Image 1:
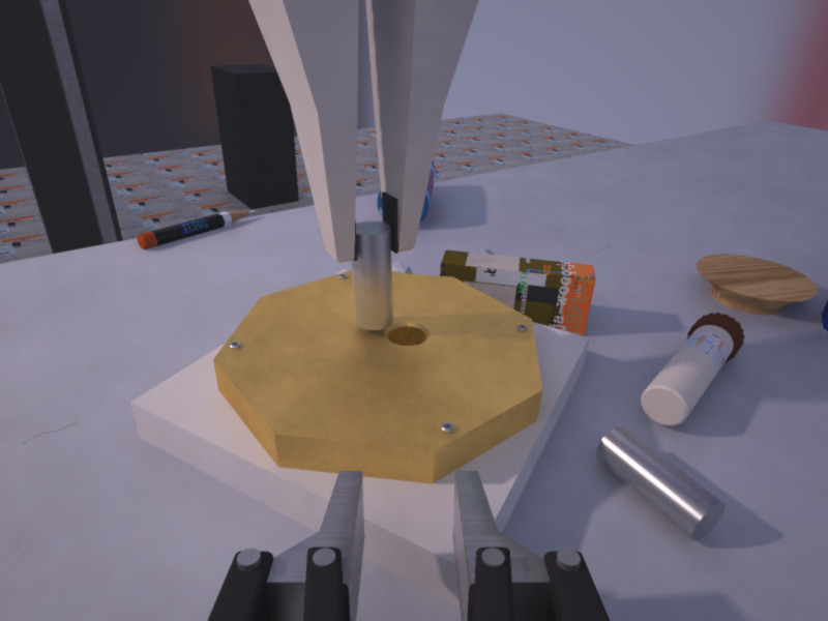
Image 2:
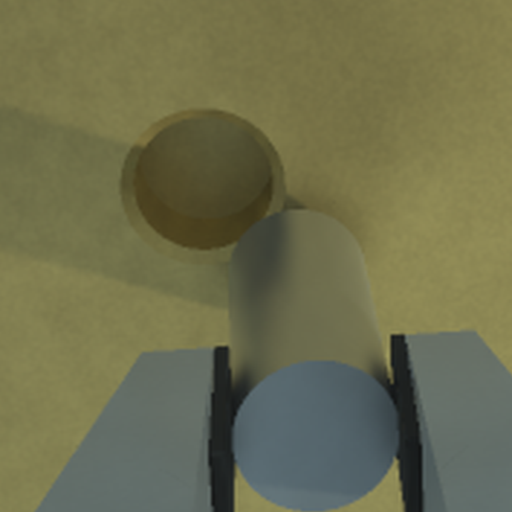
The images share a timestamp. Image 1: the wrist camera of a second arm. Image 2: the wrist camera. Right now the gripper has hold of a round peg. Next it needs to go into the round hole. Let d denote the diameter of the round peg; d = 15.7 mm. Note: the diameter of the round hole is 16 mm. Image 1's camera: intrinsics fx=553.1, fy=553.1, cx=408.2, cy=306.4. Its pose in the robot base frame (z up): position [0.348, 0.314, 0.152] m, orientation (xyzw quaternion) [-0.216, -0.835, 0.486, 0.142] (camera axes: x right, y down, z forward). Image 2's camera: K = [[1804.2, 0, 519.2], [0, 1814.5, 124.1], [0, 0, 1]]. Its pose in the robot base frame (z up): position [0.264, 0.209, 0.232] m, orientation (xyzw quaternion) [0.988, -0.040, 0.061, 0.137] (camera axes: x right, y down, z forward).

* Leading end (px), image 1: (374, 320)
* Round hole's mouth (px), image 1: (407, 333)
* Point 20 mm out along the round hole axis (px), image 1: (408, 290)
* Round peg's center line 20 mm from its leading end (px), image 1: (372, 276)
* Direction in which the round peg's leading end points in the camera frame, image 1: [0.02, 0.88, 0.47]
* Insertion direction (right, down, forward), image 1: [-0.03, 0.87, 0.49]
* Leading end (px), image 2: (297, 273)
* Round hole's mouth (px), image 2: (203, 187)
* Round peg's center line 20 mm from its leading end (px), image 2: (305, 346)
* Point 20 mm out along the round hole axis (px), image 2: (196, 245)
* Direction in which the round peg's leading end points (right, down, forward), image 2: [-0.16, -0.30, 0.94]
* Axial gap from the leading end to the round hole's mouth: 3.3 mm
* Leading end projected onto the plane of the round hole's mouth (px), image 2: (296, 264)
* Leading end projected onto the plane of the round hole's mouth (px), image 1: (374, 327)
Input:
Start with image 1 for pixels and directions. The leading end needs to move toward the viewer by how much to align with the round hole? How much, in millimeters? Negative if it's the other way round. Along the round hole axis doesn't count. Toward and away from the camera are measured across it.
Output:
4.4
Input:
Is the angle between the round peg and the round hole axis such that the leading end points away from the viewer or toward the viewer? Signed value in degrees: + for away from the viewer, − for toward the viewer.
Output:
-1
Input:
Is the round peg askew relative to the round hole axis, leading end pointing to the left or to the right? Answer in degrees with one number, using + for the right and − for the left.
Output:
3
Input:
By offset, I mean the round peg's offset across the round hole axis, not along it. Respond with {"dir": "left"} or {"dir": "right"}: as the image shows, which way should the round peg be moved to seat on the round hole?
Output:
{"dir": "right"}
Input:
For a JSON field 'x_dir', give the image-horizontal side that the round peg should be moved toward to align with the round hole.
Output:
right
